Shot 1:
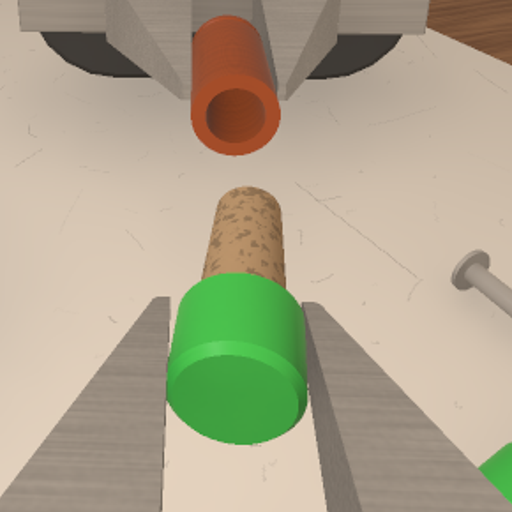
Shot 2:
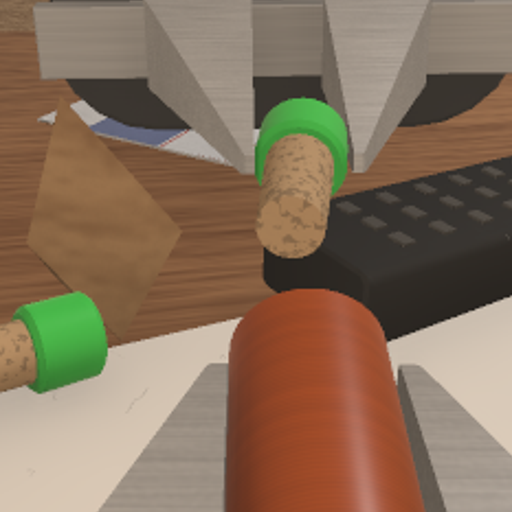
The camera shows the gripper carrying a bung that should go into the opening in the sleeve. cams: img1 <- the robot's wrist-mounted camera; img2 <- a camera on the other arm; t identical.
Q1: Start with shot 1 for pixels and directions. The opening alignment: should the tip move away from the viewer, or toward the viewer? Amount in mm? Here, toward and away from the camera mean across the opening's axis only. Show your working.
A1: Shot 1: tip at (248, 213), opening at (235, 116)
Shot 2: tip at (290, 227), opening at (307, 353)
Let g be the gap along the axis, d the offset away from shot 1's camera, and s the offset to the right in shot 1
s ≈ 0.0 mm
In shot 1 it looks 15.1 mm out along the axis: 0.43 g + 0.9 d = 15.1
In shot 2 it looks 17.6 mm out along the axis: 0.63 g - 0.75 d + 0.21 s = 17.6
Solving: g = 30.5 mm, d = 2.2 mm
Answer: 2.2 mm toward
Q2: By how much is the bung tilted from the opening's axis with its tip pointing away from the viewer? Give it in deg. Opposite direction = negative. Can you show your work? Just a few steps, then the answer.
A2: If it were straight, the bung would be seen about 33° from end-on
It's seen about 36° from end-on
Its tail end leans 36 - 33 = 3° away from the viewer, so its tip points toward the viewer
Answer: -3
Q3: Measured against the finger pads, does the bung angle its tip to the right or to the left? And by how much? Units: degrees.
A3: 6° right
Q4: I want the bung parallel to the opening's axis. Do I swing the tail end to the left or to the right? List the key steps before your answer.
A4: Tip at (248, 213)
30 mm back along its center line: (237, 367)
If it were straight, that would be at (267, 358)
The difference has a component of 31.7 px to the left
At about 8.73 px/mm, that's 31.7 / 8.73 = 3.6 mm
Its tail end leans asin(3.6 / 30) = 7° that way, so its tip points to the right
Answer: right
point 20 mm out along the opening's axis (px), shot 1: (242, 167)
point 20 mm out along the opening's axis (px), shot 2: (297, 254)
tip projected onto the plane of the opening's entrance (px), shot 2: (303, 369)
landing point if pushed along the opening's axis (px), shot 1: (237, 126)
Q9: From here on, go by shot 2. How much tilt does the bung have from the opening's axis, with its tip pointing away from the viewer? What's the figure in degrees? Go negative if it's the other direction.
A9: -4
